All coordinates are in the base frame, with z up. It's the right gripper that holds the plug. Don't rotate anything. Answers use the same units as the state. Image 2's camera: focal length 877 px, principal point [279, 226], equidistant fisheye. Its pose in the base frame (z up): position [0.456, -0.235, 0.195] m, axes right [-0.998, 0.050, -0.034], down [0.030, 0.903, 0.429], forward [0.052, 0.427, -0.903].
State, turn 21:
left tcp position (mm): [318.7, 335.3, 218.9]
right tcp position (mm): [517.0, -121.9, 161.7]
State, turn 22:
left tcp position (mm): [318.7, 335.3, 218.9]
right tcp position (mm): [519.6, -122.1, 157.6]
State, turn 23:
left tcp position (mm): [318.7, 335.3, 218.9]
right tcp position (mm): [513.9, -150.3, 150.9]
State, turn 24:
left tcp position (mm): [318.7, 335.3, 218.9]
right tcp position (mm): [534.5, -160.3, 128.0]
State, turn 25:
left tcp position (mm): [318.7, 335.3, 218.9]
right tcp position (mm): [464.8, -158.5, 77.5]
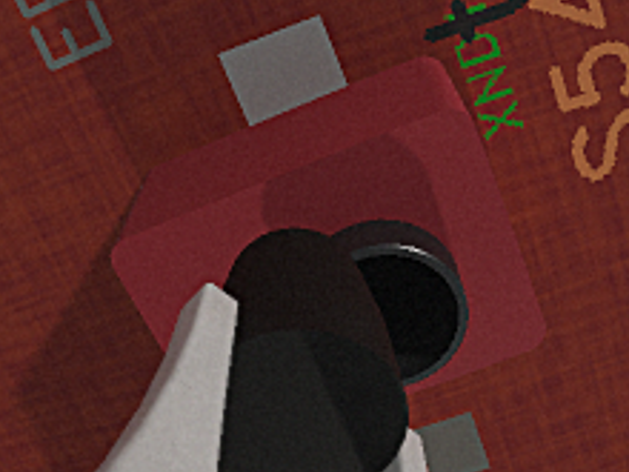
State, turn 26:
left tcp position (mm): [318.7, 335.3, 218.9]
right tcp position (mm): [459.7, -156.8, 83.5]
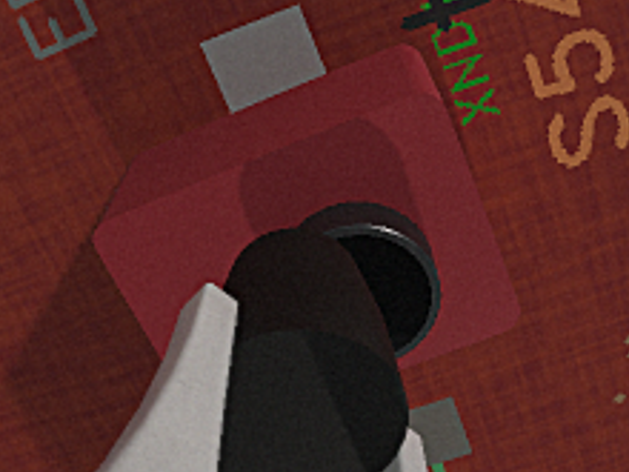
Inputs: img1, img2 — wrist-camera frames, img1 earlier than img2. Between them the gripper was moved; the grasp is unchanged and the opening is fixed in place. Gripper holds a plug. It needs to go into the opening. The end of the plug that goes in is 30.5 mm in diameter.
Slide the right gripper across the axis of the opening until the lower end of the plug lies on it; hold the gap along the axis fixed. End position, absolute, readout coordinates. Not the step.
[447.0, -141.9, 83.5]
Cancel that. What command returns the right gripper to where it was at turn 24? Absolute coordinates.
[534.5, -160.3, 128.0]
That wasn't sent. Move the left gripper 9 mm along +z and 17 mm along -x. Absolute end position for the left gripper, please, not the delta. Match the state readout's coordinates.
[301.7, 335.3, 227.9]
